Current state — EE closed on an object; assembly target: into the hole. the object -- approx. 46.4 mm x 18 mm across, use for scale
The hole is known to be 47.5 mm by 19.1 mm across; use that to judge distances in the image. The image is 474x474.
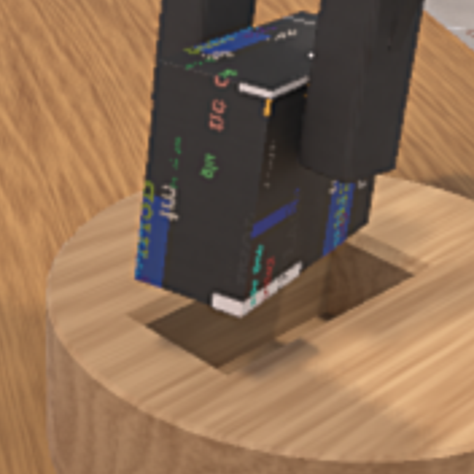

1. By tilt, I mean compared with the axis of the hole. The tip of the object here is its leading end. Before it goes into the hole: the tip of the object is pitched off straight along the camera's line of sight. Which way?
Toward the lens

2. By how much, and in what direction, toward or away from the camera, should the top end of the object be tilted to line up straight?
5° toward the camera

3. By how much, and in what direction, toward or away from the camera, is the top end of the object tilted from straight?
5° away from the camera

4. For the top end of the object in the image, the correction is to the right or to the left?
left

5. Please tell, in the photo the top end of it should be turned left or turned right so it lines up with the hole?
left

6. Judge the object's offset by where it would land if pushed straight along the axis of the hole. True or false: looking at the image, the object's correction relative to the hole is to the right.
True

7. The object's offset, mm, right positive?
-4.8 mm

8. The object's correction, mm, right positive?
4.8 mm

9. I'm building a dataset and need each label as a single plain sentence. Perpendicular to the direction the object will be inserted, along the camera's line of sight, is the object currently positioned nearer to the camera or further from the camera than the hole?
It is positioned nearer to the camera.

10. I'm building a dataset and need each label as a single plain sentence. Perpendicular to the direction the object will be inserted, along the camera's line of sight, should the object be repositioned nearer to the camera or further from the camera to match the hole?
It should be repositioned further from the camera.

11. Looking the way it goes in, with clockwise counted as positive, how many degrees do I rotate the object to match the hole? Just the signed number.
+15

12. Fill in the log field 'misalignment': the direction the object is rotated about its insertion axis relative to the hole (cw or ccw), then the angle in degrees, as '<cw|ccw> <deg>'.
ccw 15

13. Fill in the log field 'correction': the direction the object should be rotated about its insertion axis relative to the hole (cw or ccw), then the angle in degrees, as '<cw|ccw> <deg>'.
cw 15

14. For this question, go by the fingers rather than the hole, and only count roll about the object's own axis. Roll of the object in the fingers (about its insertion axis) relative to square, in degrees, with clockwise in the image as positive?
-15°
